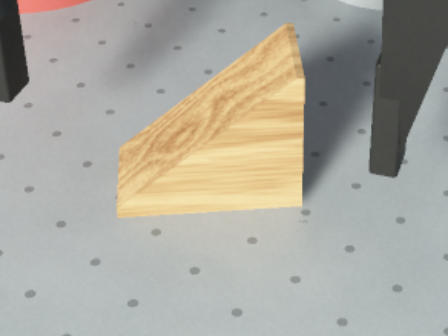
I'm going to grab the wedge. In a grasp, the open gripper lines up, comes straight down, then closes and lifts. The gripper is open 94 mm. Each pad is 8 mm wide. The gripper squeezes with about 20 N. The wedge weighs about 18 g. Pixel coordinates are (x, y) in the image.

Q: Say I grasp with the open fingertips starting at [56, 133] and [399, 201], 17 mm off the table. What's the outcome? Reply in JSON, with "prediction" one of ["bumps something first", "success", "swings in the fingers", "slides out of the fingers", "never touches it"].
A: {"prediction": "slides out of the fingers"}
